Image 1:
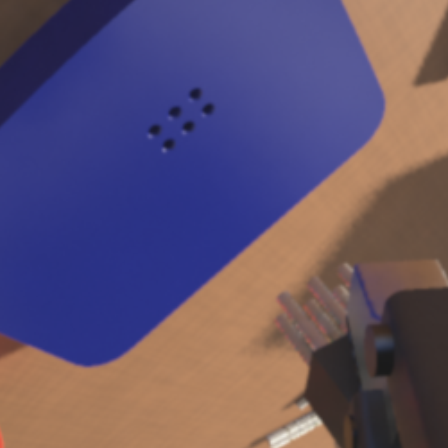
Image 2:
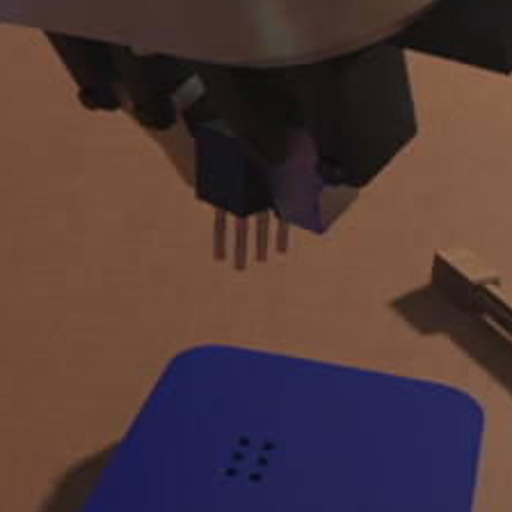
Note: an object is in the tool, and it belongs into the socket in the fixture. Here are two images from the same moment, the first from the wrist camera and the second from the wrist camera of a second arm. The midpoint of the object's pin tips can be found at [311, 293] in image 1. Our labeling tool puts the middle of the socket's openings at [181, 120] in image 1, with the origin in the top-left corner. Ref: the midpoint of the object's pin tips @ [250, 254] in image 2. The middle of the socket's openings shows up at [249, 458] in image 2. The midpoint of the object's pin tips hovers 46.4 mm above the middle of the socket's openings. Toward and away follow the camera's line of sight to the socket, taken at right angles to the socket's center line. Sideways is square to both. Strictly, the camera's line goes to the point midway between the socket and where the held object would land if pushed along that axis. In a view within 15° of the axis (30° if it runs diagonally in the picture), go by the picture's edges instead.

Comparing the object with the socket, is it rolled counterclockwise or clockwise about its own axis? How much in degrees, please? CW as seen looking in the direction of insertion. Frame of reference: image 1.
Clockwise, 30.2°

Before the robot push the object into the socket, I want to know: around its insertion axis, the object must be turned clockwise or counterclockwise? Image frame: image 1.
Counterclockwise

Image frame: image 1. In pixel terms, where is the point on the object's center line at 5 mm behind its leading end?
[330, 317]

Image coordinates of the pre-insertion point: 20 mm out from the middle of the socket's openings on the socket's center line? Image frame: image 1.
[234, 179]

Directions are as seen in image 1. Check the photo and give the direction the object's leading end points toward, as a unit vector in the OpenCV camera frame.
[-0.48, -0.68, 0.56]

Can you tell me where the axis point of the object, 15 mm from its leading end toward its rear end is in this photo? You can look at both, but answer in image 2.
[254, 174]

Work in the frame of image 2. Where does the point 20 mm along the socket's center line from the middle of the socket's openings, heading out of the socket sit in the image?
[252, 374]

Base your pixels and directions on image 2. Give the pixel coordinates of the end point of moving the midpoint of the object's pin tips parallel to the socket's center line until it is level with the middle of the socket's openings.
[242, 464]

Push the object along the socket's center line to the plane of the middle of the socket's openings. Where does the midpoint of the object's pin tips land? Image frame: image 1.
[170, 126]
